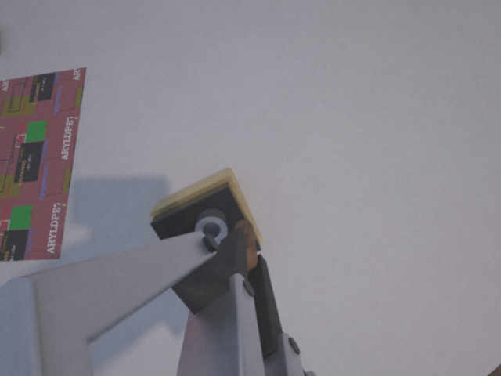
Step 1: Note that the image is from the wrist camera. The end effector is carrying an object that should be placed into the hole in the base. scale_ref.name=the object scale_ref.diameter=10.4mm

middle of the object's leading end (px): [244, 228]
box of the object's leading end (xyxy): [234, 219, 253, 237]

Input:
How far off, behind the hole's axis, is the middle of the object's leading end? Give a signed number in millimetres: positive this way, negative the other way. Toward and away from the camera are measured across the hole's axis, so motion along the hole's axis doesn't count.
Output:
-12.1

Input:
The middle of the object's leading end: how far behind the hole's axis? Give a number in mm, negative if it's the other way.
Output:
-12.1
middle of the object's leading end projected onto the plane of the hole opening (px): [241, 213]
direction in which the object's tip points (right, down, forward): [-0.03, -0.19, 0.98]
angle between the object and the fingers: 0°

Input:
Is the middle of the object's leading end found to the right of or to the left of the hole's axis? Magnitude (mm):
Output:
right, 19.4 mm

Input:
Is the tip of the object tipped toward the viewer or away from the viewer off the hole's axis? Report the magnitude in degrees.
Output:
Hard to tell from this view: probably between 12° toward and 19° away. I'd look again from closer, or from another side.
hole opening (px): [211, 231]
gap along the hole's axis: 23.4 mm

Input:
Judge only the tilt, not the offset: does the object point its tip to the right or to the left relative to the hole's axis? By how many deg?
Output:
Unclear from this view: probably between 8° left and 21° right. I'd look again from closer, or from another side.
